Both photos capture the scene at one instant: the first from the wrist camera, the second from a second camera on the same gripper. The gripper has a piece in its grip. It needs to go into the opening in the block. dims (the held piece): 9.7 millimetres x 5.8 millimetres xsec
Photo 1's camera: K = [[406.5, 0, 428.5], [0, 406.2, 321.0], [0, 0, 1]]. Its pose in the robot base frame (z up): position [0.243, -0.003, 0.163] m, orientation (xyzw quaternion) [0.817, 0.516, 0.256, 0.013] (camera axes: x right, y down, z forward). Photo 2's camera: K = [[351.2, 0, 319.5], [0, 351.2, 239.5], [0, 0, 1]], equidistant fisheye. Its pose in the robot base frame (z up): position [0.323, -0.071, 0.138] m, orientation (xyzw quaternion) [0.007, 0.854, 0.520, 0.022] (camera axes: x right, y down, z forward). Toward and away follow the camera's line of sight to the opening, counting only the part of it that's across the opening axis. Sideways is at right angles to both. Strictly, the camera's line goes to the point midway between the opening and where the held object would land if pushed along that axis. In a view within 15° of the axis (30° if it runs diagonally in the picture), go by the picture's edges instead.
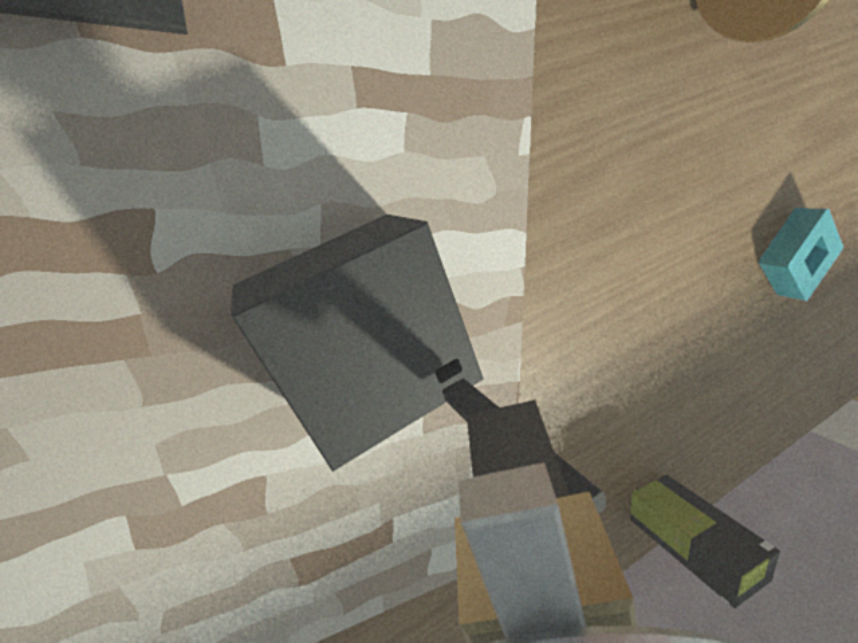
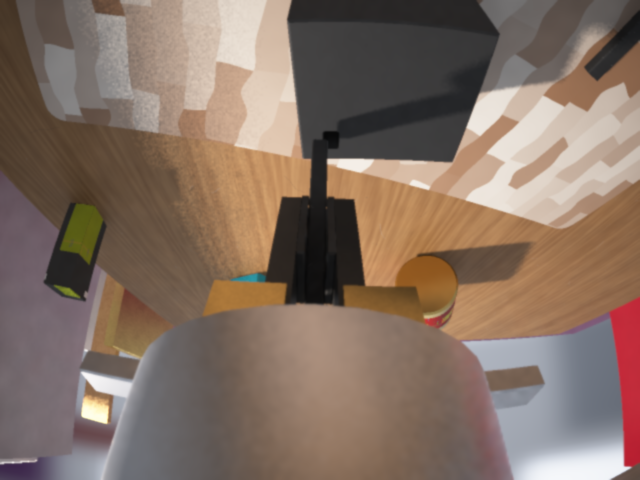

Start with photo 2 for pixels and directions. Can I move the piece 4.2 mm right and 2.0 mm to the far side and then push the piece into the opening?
No. Roll the piece 3 degrees counterclockwise, as seen from its tail end. Then make that move, and guide it straight in.

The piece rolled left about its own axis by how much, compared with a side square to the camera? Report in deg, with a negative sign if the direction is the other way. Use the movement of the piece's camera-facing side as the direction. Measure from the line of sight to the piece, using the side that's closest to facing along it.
0
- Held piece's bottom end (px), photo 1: [455, 389]
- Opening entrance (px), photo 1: [448, 370]
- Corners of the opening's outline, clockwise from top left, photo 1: [433, 371], [458, 356], [463, 370], [439, 385]
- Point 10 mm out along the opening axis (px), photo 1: [461, 382]
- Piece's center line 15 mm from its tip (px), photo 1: [476, 409]
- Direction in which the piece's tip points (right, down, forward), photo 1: [-0.41, -0.28, 0.87]
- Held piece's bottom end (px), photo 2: [319, 148]
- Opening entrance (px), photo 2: [330, 140]
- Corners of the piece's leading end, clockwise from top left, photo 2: [312, 139], [328, 139], [327, 156], [312, 156]
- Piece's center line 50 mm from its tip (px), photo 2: [315, 272]
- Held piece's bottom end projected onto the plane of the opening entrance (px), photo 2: [320, 136]
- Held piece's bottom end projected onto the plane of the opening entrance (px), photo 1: [447, 382]
